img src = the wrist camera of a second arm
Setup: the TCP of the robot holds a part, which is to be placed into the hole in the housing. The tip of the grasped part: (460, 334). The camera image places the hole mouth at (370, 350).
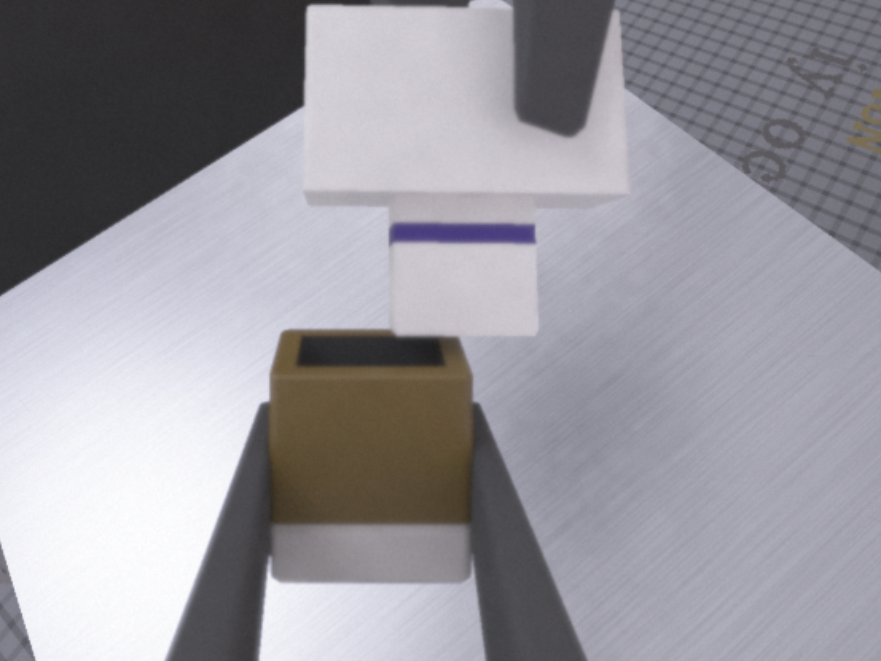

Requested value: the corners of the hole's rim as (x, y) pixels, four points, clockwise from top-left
(301, 335), (437, 335), (446, 366), (295, 366)
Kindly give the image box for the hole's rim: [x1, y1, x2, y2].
[295, 335, 446, 366]
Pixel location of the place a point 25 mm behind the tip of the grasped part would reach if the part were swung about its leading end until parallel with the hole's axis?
(461, 184)
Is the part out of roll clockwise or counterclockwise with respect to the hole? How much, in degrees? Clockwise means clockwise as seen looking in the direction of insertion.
1.1 deg counterclockwise
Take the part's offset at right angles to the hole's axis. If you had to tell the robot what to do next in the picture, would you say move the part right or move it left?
I'd say move it left.
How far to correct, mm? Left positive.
14.8 mm
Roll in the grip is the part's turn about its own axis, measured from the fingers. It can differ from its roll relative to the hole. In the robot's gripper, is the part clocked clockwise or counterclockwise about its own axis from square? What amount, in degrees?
31.4 deg clockwise
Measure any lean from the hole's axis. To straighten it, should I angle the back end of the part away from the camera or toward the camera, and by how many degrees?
Toward the camera, 16.4 degrees
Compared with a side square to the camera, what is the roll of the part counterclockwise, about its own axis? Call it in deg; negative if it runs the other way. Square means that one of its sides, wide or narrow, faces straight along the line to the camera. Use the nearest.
8.0
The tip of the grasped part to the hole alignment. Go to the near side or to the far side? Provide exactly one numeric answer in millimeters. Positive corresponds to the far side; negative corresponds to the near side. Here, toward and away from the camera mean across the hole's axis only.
-2.9
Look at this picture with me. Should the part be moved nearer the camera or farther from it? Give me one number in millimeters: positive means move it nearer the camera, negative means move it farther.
+2.9 mm
